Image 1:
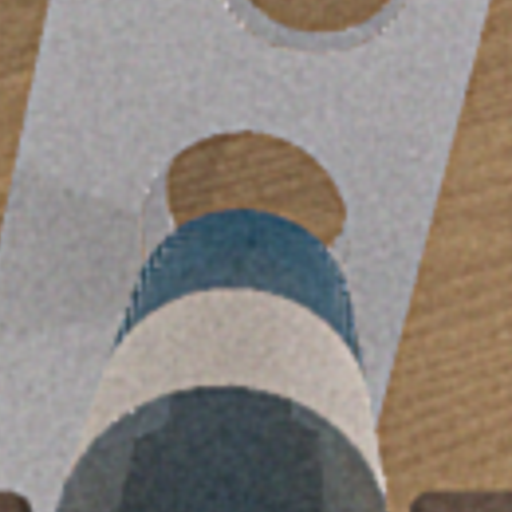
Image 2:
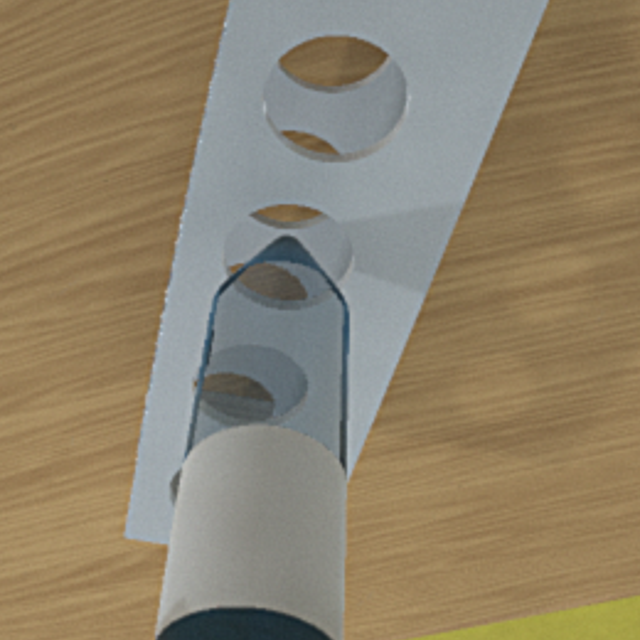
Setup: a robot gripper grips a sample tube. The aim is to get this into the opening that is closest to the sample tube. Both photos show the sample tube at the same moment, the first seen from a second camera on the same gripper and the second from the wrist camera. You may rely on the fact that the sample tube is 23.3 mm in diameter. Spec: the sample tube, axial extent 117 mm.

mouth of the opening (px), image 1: (244, 235)
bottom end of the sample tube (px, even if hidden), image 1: (245, 275)
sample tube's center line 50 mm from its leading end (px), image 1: (235, 395)
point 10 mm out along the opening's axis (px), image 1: (239, 252)
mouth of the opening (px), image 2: (288, 259)
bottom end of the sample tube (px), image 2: (286, 248)
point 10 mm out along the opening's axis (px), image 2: (287, 290)
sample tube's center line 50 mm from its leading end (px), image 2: (267, 440)
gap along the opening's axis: 0.0025 m
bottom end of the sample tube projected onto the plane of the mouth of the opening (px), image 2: (287, 240)
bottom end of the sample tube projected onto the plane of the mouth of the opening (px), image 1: (246, 270)
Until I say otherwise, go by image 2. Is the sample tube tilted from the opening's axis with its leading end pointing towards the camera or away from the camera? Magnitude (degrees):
away, 0.1°
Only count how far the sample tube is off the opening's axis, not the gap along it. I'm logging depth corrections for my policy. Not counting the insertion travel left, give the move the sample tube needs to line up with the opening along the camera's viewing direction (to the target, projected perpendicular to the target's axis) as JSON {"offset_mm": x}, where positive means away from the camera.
{"offset_mm": 4.2}
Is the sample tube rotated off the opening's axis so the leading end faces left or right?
right
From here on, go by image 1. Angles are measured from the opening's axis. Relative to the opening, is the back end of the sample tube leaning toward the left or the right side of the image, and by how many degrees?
Toward the right side, 2.3 degrees
